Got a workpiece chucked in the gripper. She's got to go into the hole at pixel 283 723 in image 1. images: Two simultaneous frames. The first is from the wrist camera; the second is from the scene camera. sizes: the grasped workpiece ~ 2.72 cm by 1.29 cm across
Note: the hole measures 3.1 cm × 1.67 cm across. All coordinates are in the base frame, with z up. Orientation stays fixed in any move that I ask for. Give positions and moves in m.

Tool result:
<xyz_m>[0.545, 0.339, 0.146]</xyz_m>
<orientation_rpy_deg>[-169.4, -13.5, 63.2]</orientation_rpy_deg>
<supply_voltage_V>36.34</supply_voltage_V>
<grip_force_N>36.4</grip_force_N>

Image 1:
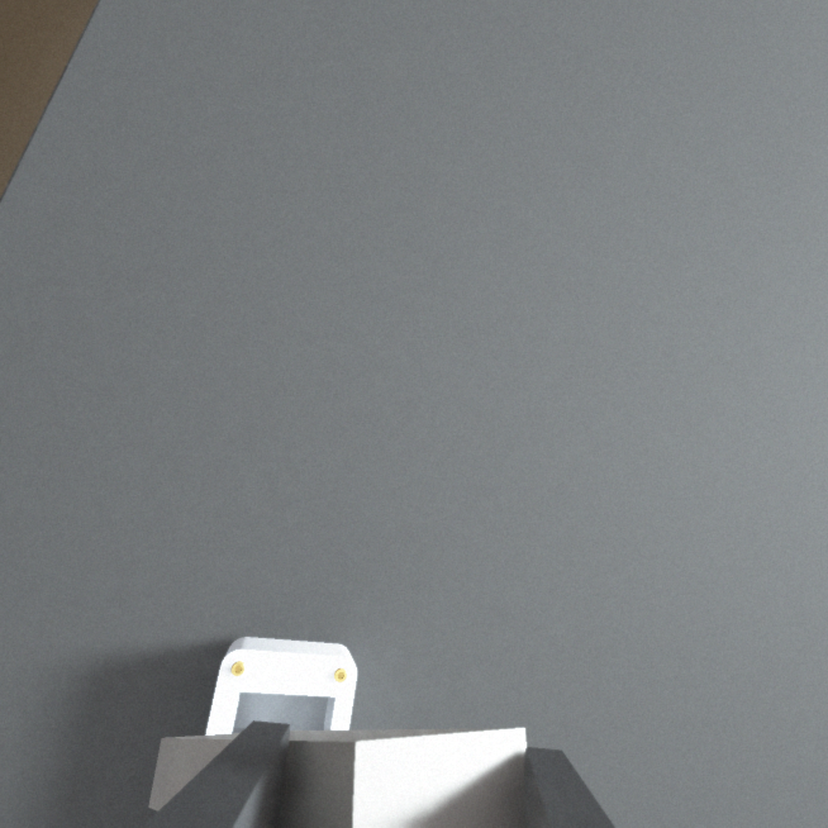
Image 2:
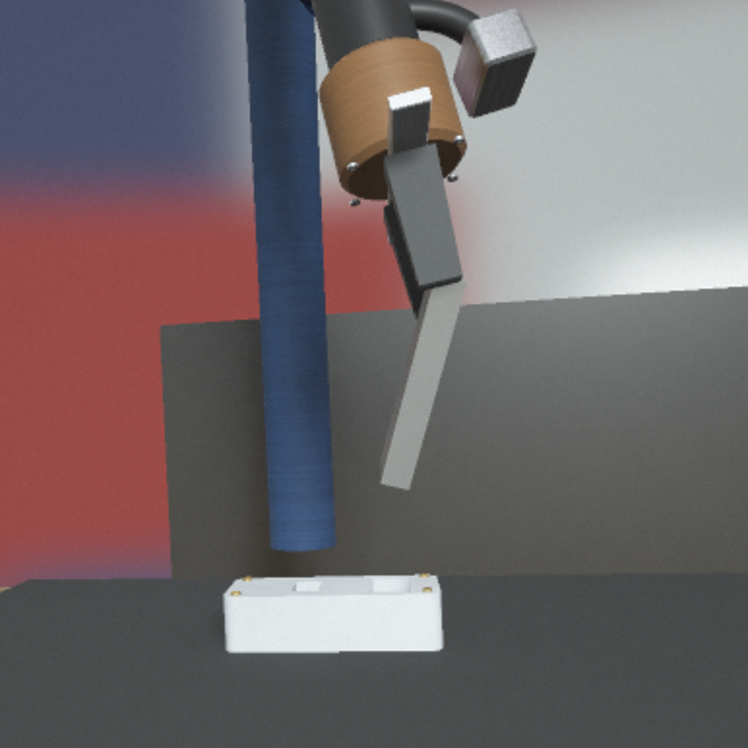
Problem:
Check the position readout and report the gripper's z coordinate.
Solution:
0.146

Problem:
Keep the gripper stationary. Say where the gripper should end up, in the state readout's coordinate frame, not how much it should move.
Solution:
[0.545, 0.339, 0.146]
